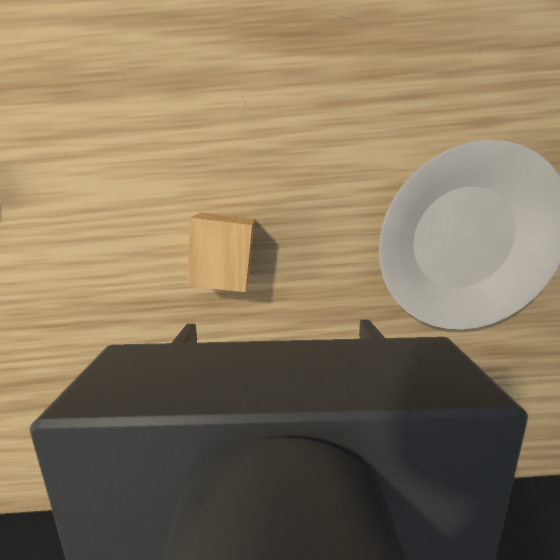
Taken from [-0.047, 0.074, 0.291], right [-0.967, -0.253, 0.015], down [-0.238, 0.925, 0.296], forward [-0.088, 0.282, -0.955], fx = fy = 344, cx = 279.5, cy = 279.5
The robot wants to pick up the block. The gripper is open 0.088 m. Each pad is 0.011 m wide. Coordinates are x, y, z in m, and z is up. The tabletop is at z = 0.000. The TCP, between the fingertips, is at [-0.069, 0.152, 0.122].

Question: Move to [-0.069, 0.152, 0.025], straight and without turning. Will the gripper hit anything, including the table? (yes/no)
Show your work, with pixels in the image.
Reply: Path of the gripper's tip: [278, 330] to [277, 278]
Height above the table: 0.122 m to 0.025 m
After 0.085 m, a finger hits the block at [219, 278].
Answer: yes

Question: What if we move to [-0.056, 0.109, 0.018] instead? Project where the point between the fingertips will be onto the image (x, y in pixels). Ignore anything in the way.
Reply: [274, 221]

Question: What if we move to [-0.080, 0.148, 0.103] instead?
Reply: [298, 314]
